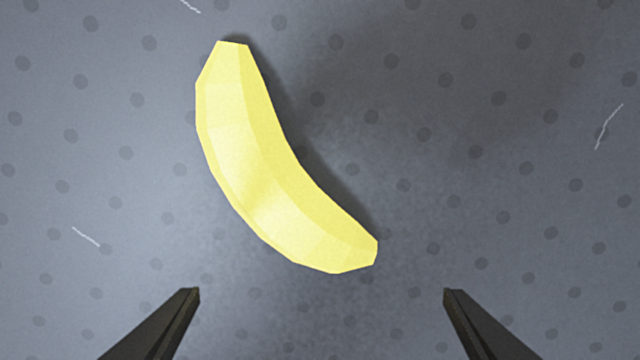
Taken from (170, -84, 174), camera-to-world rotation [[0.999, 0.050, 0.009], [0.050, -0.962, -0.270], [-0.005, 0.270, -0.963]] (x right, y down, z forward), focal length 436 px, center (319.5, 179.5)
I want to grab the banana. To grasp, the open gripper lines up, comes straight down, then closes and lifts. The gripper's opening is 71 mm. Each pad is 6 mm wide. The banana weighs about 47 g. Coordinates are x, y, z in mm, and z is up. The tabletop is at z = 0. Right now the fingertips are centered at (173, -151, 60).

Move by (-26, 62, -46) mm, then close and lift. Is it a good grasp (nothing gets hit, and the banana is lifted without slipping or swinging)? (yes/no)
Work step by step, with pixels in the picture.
Open fingertips: (157, 68) and (357, 69)
Their height above the table: 14 mm
Way in: clear.
The fingers overlap it by 5 mm from their tips.
They meet a corner or a slope.
That's too steep for friction to hold.
Answer: no

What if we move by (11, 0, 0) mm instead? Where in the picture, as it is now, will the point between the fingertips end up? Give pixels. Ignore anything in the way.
(359, 296)

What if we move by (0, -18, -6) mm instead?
(318, 335)

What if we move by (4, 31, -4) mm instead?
(340, 189)

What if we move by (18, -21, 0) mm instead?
(375, 358)
